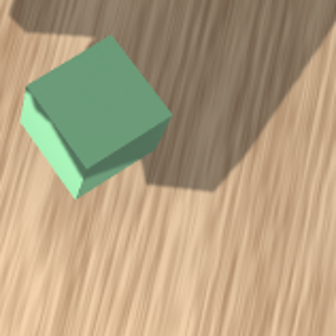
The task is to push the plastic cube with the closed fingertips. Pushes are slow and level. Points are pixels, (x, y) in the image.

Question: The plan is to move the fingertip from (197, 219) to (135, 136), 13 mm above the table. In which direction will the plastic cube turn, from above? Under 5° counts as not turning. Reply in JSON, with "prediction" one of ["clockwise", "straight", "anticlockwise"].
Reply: {"prediction": "anticlockwise"}
